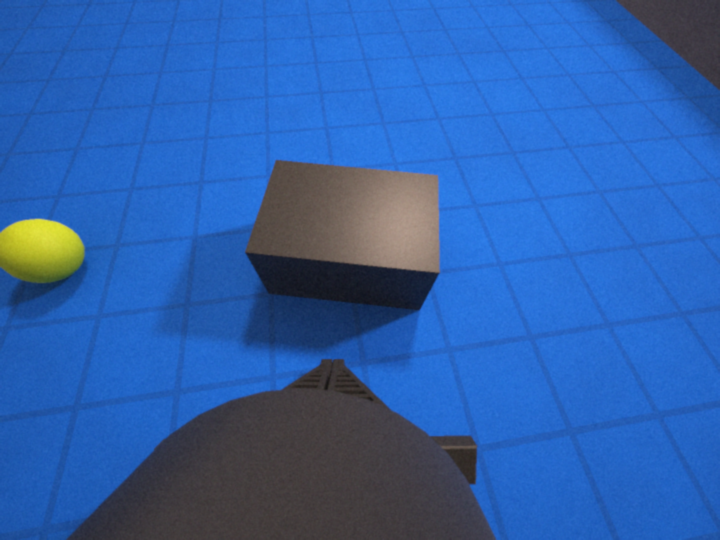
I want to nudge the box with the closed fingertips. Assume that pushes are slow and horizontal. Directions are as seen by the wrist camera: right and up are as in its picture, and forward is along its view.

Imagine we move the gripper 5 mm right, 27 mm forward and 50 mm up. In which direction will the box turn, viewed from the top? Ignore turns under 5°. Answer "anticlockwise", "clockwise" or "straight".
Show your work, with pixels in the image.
The push goes from (332, 371) to (345, 273).
In the image, it goes mostly up.
The center of mass is at (349, 237). Projected to the push's height, it's at (350, 253).
The push's line passes through the center of mass.
Pushing up, through the center of mass, slides it with almost no turn.
Answer: straight
